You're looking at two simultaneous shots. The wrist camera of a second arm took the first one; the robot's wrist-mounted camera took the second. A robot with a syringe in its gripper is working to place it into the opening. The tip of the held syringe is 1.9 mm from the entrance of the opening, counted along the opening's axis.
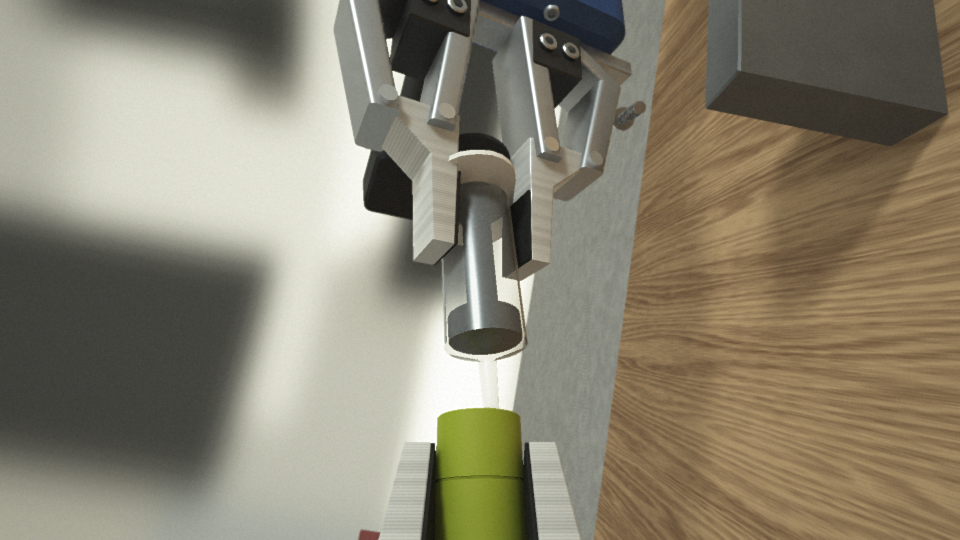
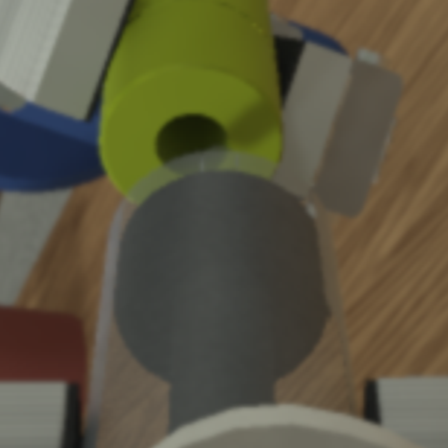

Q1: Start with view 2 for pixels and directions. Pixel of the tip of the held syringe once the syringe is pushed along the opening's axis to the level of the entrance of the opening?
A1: [219, 151]
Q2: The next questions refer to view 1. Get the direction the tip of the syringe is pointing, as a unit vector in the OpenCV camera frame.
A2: [0.07, 0.84, -0.54]
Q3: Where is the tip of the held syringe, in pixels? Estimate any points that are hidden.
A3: [491, 408]
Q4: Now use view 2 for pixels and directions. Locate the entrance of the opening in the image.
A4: [192, 145]
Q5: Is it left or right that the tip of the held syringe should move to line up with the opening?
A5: Left
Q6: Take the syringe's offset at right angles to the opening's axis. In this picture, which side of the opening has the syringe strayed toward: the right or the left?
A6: It has strayed toward the right.
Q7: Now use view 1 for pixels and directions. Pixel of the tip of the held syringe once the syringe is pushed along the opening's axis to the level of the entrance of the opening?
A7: [491, 417]
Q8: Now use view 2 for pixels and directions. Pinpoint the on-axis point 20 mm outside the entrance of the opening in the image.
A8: [194, 282]
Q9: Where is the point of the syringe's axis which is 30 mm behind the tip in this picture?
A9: [222, 368]
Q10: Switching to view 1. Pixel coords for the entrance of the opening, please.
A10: [478, 416]
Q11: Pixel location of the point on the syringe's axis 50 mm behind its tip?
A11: [476, 226]
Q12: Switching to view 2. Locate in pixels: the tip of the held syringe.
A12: [220, 162]
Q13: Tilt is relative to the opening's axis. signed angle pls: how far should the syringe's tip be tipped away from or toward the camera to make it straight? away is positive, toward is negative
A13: -5°
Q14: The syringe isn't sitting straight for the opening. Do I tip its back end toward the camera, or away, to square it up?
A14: Away
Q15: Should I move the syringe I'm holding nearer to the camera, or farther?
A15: I should move it nearer.
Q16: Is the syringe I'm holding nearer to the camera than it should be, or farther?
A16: It's farther than it should be.
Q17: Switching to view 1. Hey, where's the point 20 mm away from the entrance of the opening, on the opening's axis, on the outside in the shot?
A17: [477, 330]
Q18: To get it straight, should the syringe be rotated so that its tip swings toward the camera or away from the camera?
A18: Away from the camera
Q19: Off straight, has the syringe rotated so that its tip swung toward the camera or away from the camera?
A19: Toward the camera
